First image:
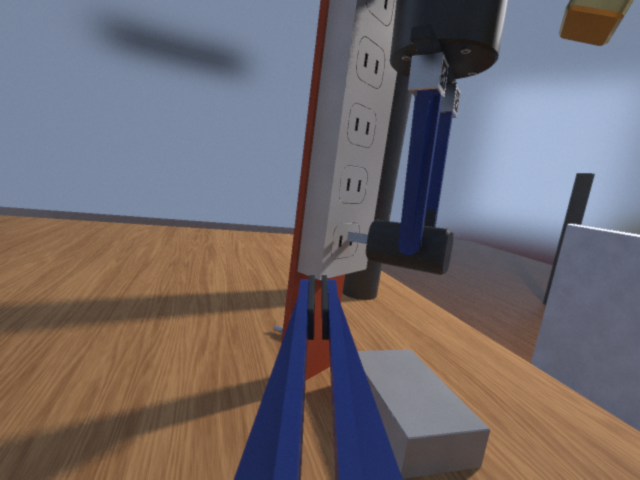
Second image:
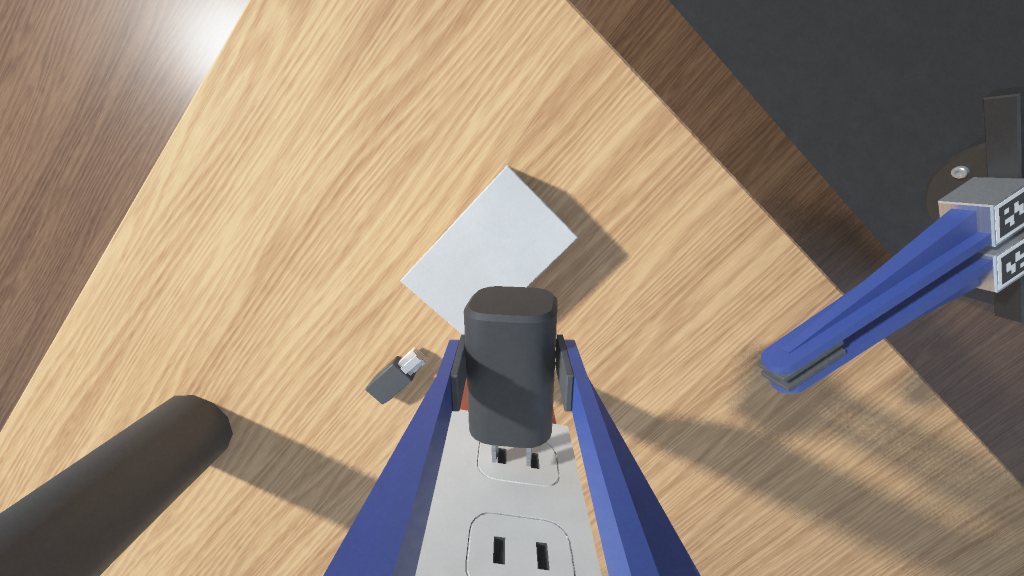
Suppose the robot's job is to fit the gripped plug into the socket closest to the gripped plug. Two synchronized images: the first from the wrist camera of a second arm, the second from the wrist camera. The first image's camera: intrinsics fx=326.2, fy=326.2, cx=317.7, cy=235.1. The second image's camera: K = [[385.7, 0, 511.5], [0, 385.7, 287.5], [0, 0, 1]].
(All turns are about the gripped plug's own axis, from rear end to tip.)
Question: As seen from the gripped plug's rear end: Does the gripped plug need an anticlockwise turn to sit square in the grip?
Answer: yes
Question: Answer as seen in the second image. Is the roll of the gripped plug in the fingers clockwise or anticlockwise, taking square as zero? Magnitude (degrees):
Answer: clockwise, 7.5°
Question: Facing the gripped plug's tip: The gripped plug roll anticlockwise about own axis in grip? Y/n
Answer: yes
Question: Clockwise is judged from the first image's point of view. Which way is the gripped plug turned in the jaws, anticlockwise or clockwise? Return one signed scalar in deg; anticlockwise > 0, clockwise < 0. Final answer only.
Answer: -7.5
